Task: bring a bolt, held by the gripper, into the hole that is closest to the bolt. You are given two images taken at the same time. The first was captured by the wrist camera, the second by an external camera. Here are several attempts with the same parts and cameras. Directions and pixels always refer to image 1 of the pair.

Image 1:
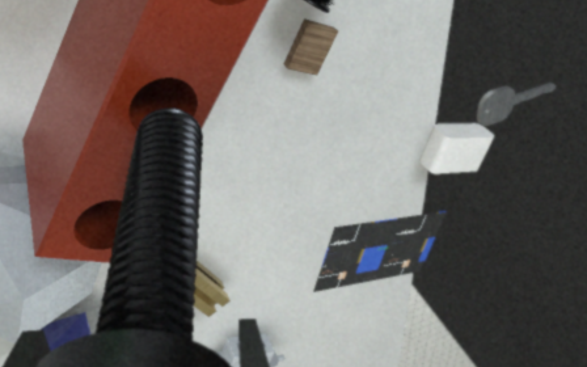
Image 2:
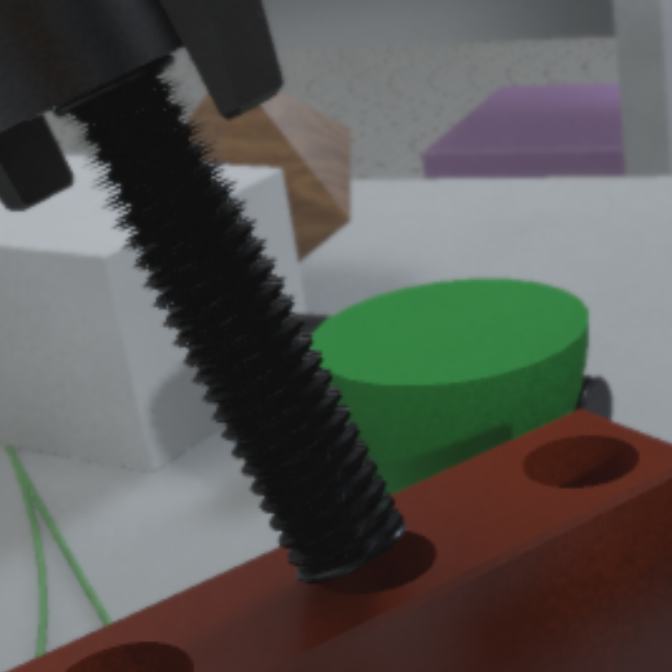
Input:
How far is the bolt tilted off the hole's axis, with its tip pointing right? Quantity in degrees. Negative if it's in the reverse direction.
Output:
18
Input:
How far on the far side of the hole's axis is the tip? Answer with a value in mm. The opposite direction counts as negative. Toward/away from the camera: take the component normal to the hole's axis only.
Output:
6
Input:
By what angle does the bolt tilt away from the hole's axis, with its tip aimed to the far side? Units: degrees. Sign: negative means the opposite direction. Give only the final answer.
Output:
6
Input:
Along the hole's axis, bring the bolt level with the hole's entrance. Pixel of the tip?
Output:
[166, 124]
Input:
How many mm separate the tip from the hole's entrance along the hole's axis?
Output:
5 mm

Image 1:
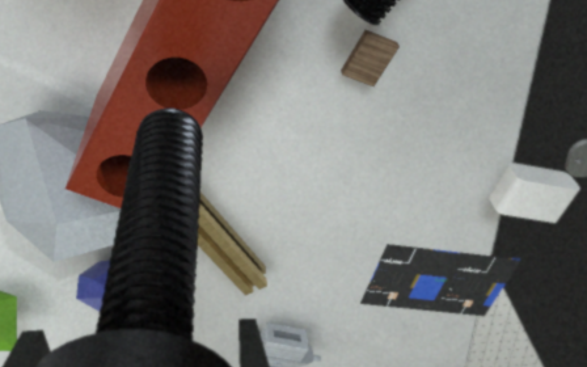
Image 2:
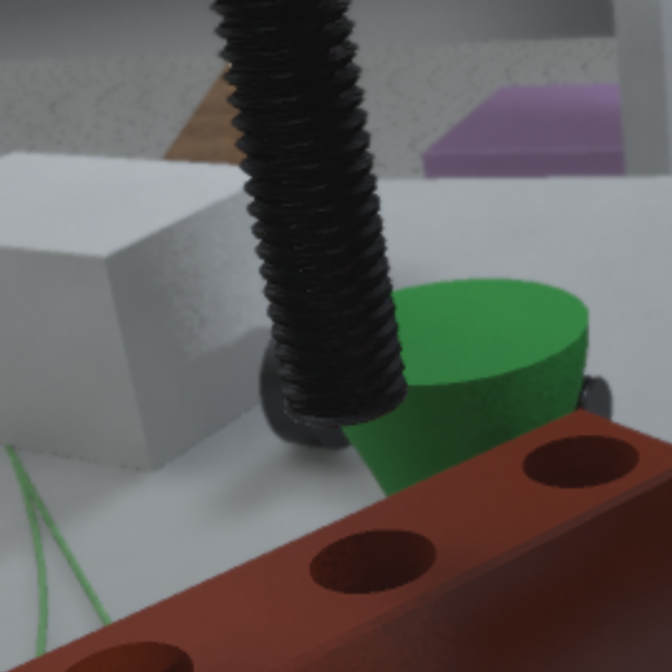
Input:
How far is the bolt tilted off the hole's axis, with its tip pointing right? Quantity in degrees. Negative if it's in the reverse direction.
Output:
0
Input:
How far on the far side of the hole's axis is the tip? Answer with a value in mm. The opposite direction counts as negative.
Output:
0
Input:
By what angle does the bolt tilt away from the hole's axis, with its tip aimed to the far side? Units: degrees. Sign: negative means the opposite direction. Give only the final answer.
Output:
0
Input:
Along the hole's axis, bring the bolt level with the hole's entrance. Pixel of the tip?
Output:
[176, 84]
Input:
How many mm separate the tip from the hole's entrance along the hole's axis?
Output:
29 mm

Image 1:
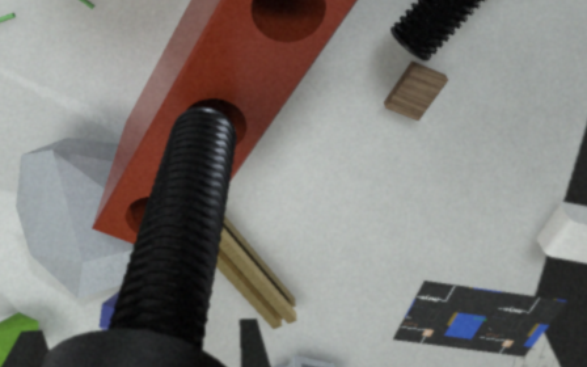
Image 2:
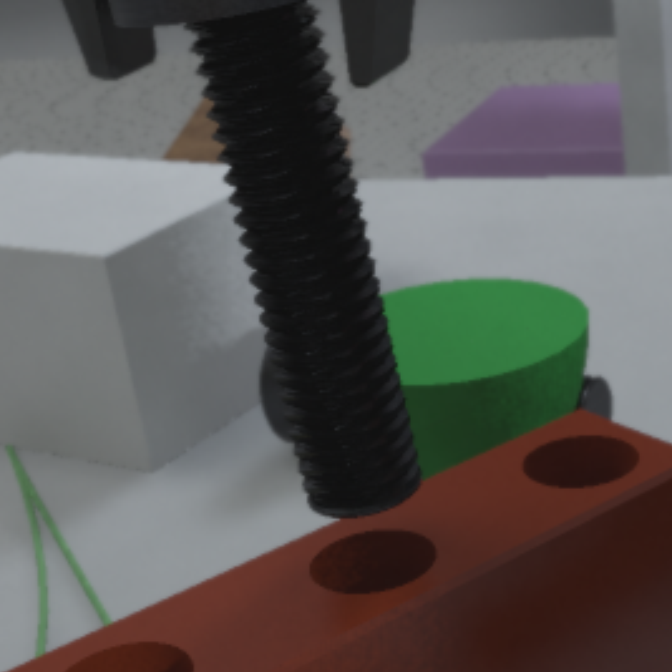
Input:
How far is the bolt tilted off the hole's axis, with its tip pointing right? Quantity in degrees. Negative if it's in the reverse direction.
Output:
4
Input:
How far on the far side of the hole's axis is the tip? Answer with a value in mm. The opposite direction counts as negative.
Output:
-4
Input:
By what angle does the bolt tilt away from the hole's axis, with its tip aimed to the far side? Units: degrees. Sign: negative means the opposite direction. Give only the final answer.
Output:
-1
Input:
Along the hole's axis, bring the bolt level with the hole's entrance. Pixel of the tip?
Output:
[206, 113]
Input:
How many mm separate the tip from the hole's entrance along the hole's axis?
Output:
10 mm

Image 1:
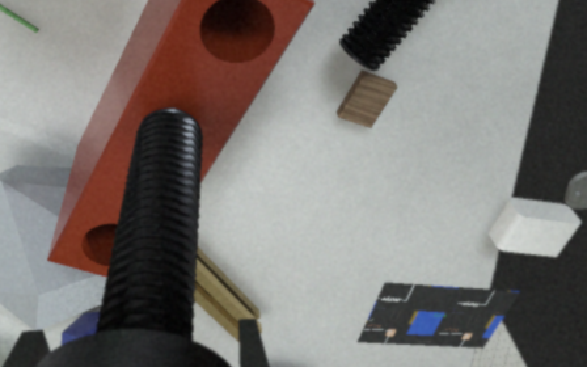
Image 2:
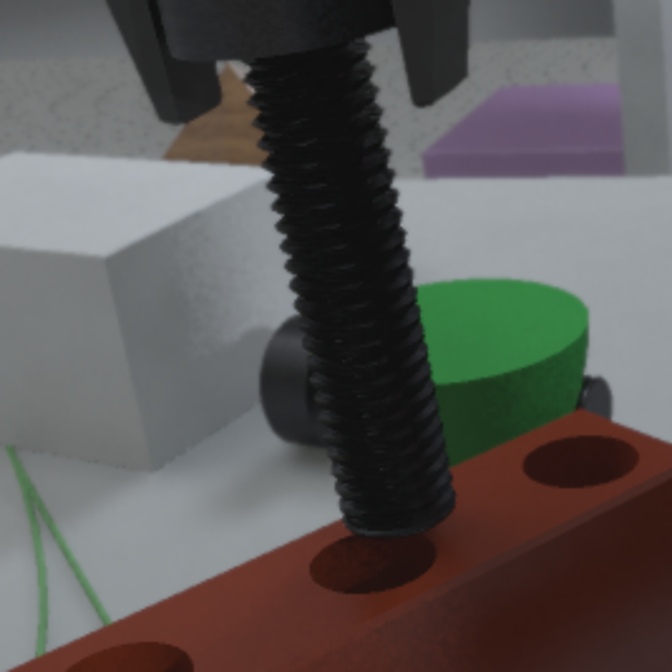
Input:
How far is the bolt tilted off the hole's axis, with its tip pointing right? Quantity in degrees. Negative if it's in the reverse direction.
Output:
3
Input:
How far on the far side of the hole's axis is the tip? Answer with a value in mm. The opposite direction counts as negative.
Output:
-9
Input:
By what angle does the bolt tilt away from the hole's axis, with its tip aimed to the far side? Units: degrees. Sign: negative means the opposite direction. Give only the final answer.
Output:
-1
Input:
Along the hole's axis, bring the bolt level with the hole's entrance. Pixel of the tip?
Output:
[170, 125]
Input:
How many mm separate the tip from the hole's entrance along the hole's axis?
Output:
4 mm
